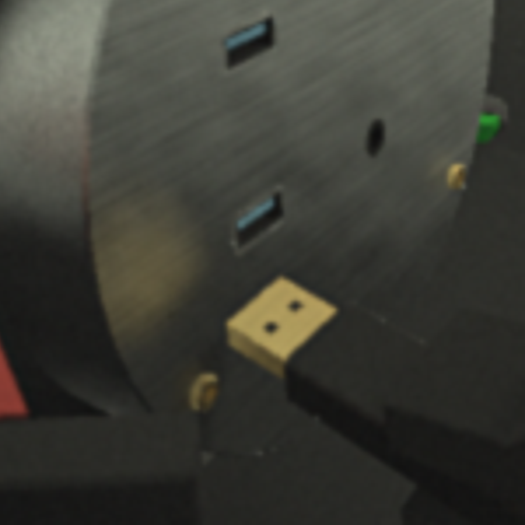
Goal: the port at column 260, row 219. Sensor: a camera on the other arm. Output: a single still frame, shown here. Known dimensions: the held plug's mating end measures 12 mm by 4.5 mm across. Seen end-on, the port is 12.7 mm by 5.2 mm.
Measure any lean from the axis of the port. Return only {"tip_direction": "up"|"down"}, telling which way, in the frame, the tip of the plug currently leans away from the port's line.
{"tip_direction": "up"}
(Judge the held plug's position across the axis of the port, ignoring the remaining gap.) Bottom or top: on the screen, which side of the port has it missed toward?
bottom
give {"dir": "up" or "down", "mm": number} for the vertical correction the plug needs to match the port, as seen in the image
{"dir": "up", "mm": 13.2}
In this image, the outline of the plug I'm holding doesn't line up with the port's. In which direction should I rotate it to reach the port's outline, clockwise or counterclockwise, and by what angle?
Clockwise, 12°.
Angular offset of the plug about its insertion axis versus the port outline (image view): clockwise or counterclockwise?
counterclockwise
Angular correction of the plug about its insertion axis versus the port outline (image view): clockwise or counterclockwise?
clockwise
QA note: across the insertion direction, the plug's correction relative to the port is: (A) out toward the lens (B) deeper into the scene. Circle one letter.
B
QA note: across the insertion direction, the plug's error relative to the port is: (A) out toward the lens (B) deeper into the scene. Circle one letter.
A
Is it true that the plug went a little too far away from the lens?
No
